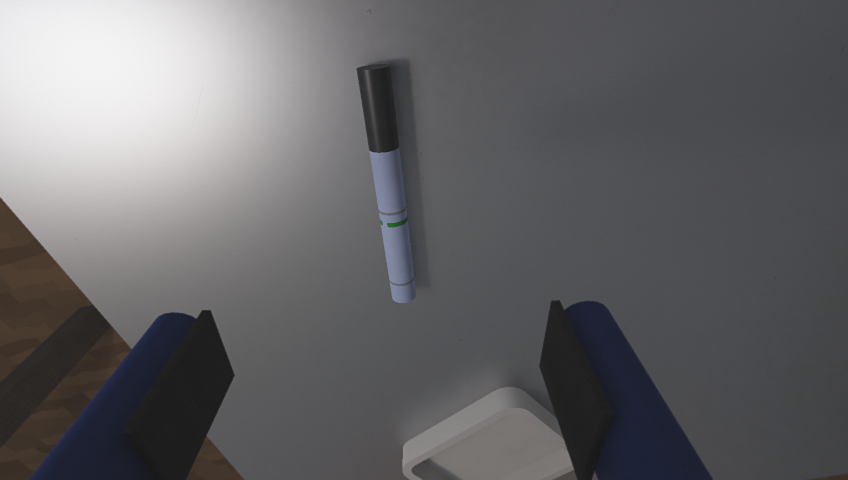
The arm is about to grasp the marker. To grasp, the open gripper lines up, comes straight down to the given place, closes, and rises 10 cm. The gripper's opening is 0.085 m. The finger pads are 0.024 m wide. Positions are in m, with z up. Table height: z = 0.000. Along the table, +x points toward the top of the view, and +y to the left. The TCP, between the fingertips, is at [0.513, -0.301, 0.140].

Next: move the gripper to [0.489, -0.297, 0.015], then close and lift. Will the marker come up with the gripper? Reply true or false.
false
